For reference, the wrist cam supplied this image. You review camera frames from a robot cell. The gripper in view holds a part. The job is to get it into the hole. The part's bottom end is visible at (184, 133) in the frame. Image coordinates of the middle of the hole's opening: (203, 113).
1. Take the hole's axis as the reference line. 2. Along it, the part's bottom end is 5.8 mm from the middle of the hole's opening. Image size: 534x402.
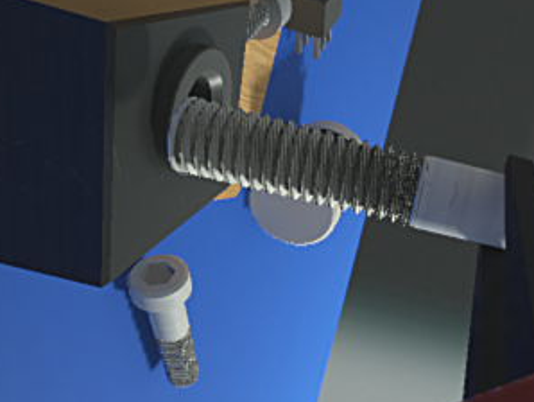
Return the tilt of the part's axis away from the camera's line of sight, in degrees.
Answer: 69 degrees
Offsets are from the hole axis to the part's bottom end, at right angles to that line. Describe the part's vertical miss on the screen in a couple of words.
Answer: Too far down
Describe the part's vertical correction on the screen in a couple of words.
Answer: Move it up
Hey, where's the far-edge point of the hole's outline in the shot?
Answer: (217, 117)
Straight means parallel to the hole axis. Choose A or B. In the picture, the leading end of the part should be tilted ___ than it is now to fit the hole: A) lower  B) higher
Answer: B
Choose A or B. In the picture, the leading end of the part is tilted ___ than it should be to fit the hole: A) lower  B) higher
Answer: A
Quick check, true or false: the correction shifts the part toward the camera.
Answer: False
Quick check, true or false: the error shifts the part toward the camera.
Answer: True
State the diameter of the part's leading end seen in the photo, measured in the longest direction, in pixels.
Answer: 72 px
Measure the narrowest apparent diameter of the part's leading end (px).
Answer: 30 px
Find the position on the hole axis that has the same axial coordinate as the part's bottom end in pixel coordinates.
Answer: (228, 119)
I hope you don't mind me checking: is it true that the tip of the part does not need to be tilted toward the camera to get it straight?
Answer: Yes
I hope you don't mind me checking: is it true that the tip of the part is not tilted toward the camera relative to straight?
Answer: No
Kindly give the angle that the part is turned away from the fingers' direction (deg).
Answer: 88 degrees
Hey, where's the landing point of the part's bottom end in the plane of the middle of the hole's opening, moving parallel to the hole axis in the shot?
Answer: (155, 125)
